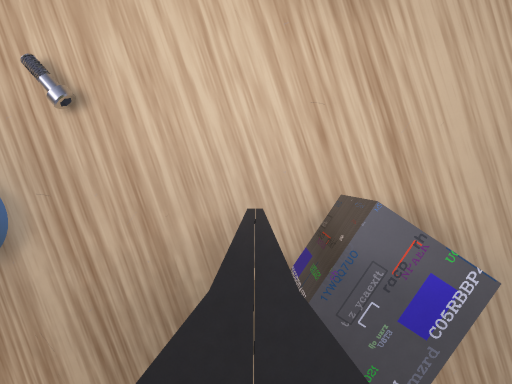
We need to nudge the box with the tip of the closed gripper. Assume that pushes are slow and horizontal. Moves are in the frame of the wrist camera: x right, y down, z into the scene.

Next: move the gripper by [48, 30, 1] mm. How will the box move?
It slides along with almost no turn.

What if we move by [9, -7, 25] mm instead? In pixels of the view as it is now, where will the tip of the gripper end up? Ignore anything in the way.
[272, 197]

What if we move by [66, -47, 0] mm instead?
[403, 108]

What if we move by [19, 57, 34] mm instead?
[290, 312]

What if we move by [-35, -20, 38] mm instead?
[194, 174]

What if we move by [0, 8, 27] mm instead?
[255, 226]

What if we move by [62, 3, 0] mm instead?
[395, 221]

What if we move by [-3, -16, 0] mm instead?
[247, 178]
